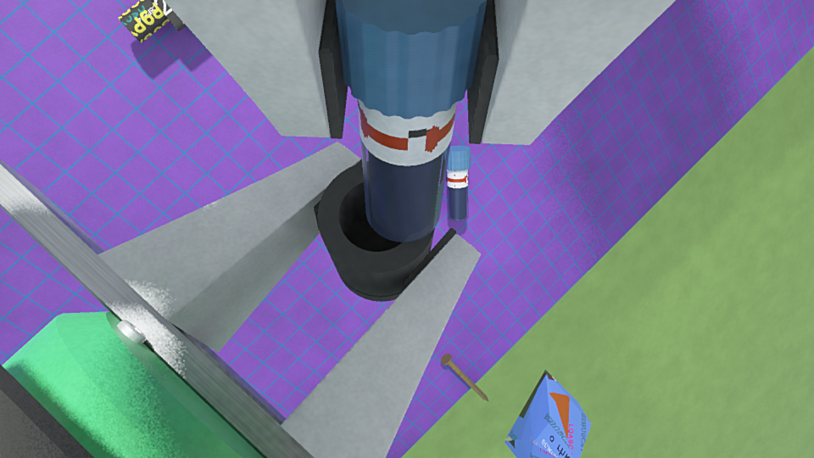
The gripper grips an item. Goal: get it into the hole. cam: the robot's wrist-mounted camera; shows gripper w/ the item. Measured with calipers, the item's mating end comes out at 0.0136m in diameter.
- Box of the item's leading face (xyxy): [369, 184, 436, 241]
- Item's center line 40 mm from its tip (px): (409, 38)
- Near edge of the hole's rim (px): (378, 251)
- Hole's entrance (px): (377, 215)
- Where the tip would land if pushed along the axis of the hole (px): (403, 215)
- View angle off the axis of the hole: 19°
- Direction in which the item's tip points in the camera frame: [-0.02, 0.50, 0.86]
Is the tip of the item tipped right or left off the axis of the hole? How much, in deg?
Left, 1°
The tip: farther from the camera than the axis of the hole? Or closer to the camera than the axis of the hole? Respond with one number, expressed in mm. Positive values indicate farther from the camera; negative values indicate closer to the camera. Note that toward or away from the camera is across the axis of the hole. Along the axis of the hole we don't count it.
-0.4
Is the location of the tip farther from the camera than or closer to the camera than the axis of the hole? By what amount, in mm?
Closer, 0.4 mm
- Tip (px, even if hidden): (403, 212)
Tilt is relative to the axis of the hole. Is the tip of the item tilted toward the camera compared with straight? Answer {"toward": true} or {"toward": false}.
{"toward": true}
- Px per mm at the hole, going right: 5.4
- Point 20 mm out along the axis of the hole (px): (372, 172)
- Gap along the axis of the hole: 1.9 mm
